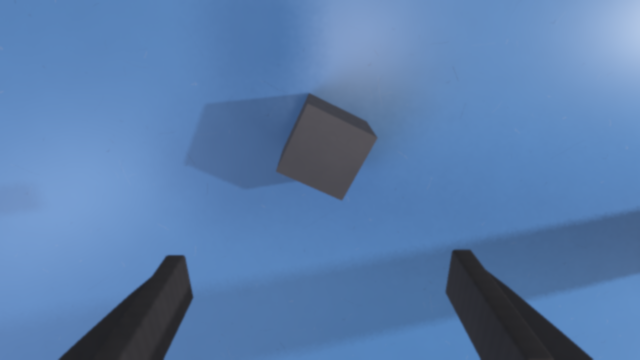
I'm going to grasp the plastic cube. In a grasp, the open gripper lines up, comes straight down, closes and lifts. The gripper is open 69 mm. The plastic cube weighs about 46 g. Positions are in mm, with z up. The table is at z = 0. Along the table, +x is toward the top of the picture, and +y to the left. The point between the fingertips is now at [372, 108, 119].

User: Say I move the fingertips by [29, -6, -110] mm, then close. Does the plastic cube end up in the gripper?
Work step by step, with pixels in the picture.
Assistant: Open fingertips: [264, 100] and [392, 98]
Their height above the table: 9 mm
Way in: clear.
The fingers overlap it by 28 mm from their tips.
They meet a corner or a slope.
That's too steep for friction to hold.
Answer: No

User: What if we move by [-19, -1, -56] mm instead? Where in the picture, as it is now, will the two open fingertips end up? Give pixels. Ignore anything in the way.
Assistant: [242, 229] and [397, 226]

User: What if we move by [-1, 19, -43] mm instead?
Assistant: [179, 207] and [358, 204]

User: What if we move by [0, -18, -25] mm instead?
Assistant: [268, 228] and [472, 224]

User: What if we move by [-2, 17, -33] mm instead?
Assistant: [174, 223] and [365, 219]

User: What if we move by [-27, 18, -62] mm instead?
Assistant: [205, 239] and [352, 236]

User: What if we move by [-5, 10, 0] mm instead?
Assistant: [156, 293] and [408, 288]

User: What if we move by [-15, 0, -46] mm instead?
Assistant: [234, 234] and [401, 230]

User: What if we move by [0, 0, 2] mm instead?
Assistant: [187, 282] and [451, 277]
